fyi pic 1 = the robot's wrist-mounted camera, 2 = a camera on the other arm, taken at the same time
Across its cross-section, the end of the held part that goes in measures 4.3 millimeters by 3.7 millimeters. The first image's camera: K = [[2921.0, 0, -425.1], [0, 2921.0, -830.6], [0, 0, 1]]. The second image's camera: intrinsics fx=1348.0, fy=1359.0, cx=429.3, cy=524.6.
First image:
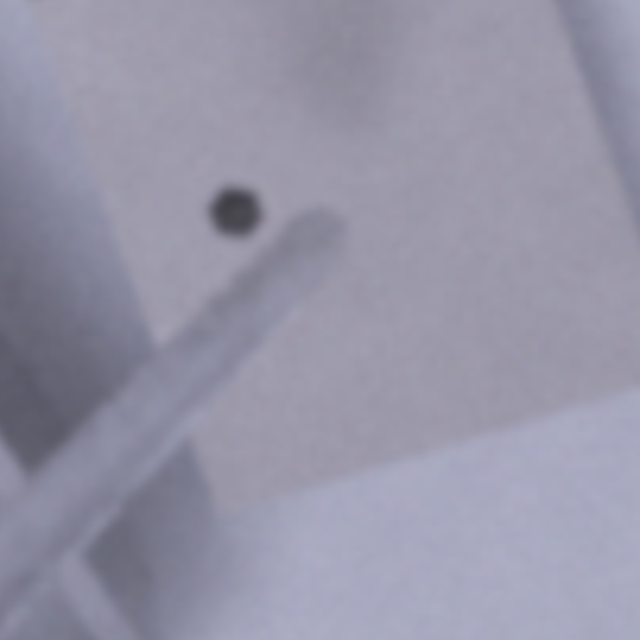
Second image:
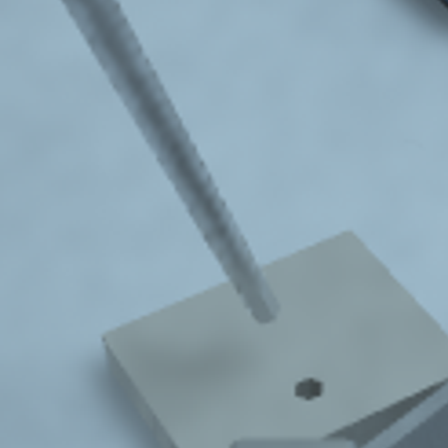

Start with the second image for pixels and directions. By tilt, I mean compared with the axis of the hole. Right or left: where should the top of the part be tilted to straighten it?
right
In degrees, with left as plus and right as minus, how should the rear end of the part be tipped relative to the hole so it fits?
-8.5°
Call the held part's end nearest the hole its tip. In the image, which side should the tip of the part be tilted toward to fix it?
Left
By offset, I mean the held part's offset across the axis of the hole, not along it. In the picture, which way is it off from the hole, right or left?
left
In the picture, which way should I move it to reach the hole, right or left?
right
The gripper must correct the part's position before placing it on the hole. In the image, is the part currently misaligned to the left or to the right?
To the left
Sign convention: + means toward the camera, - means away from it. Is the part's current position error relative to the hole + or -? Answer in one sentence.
The error is -.
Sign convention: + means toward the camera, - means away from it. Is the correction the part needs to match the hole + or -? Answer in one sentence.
The correction is +.
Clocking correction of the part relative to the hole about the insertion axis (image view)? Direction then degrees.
CCW 20.8 deg
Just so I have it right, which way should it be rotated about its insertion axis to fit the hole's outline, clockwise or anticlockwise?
Anticlockwise
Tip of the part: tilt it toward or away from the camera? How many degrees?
Toward, 23.8°
